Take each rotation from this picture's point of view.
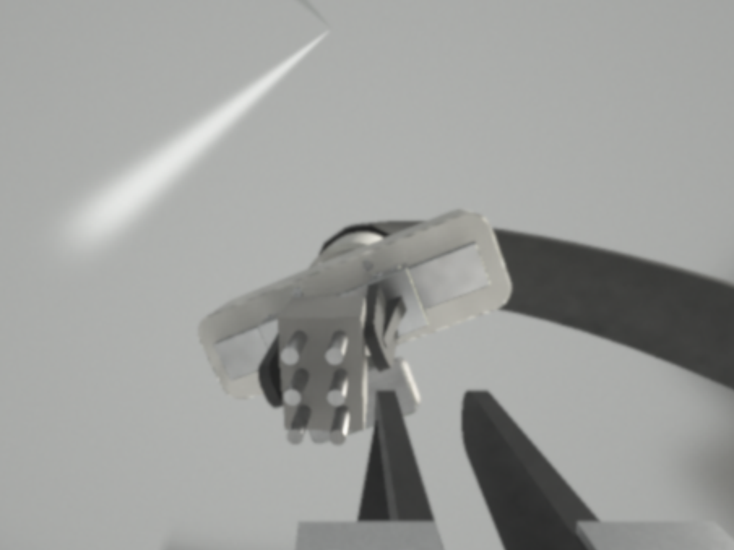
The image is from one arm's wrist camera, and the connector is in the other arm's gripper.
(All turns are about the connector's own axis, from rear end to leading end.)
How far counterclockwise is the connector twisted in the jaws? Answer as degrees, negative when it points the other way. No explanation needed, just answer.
-20.9
